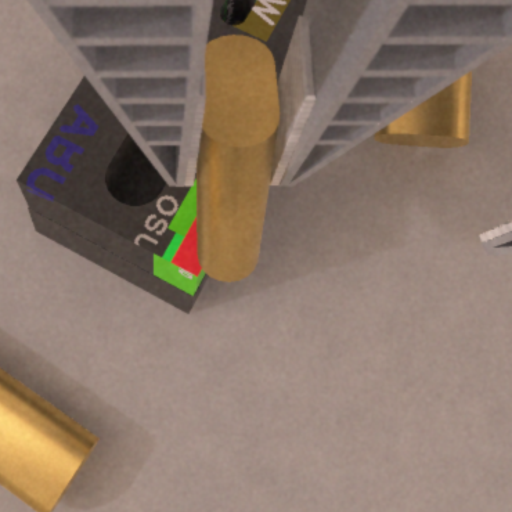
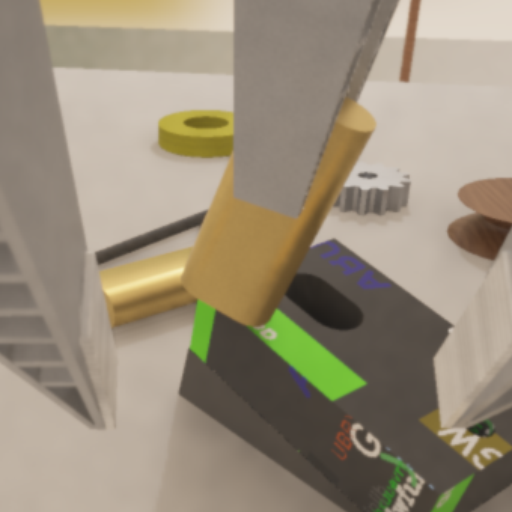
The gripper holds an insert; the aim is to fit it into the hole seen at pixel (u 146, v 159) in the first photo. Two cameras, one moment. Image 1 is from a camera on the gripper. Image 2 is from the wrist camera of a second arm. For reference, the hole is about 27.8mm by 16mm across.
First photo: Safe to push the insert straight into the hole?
No. Swing the insert's back end 4.0° right and 11.1° towards the camera, pivoting on its tip. Roll it 29.0° clockwise, as seen from its back end. Move the insert 22.8 mm left and 19.5 mm away from the camera. Then slide it straight in.

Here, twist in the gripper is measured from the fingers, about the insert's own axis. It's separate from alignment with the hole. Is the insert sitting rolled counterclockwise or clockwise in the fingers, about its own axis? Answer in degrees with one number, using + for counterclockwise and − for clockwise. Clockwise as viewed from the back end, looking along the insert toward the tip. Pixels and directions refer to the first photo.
-0.3
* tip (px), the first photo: (226,233)
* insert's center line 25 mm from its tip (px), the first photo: (230,179)
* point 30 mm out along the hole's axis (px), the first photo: (145,109)
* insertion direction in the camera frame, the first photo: [0.00, 0.34, 0.94]
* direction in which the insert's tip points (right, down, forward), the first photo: [0.05, 0.52, 0.85]
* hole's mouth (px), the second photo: (321,300)
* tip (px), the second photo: (226,295)
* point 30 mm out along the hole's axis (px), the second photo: (350,206)
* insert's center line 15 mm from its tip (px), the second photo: (247,251)
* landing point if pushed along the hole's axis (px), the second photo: (223,311)
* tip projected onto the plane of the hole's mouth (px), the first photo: (225,239)
